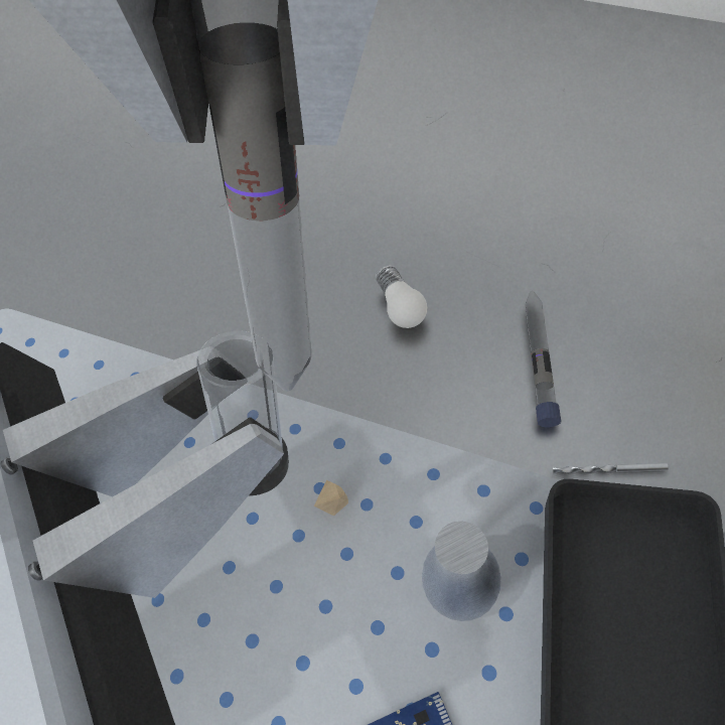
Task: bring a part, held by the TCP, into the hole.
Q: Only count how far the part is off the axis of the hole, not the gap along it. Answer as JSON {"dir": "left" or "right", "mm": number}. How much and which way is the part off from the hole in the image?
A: {"dir": "right", "mm": 12}
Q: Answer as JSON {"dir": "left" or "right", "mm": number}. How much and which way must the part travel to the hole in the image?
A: {"dir": "left", "mm": 12}
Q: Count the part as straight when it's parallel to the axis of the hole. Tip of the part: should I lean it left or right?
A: Left.
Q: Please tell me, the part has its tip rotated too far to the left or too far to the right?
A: Too far to the right.
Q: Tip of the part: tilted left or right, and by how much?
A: Right by 2°
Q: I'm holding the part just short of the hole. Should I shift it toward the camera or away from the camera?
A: I should shift it away from the camera.
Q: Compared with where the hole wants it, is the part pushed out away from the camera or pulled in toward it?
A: Pulled in
